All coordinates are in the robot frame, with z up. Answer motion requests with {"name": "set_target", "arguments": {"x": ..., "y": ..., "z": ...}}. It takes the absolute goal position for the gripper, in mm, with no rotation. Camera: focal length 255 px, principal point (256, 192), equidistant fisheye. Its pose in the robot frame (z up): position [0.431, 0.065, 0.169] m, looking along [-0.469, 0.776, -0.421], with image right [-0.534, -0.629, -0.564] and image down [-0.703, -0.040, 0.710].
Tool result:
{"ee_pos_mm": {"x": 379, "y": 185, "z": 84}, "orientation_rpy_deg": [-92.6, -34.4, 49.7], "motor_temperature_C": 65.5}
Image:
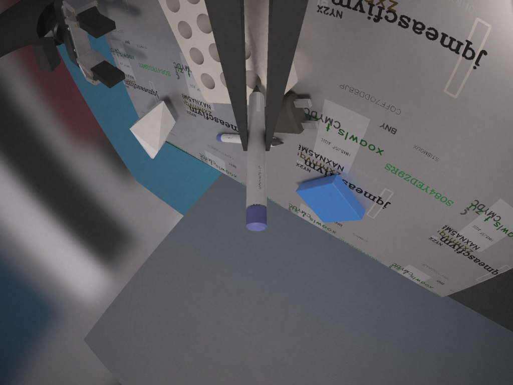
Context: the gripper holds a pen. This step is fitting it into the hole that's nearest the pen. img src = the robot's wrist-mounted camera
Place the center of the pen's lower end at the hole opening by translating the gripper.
{"name": "set_target", "arguments": {"x": 384, "y": 189, "z": 81}}
